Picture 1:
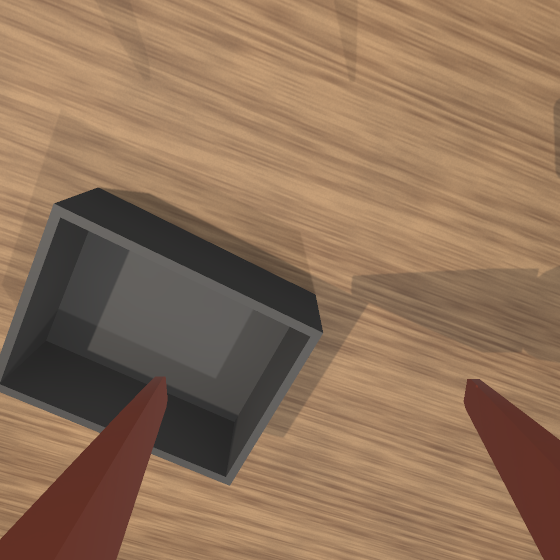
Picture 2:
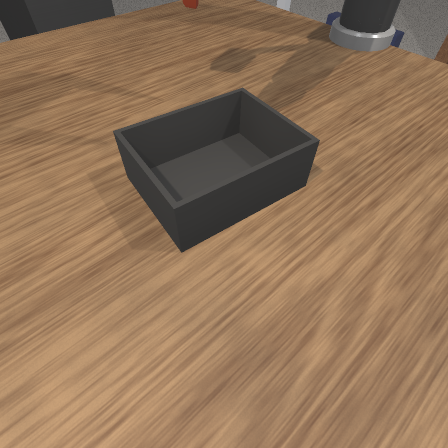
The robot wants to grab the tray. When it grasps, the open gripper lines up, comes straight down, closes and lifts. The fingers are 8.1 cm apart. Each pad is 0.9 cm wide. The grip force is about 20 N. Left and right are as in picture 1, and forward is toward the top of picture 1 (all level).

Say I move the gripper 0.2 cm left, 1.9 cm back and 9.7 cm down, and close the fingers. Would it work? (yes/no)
yes

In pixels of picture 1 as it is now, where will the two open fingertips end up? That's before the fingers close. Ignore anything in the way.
(213, 310) and (379, 311)

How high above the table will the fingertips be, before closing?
1.6 cm
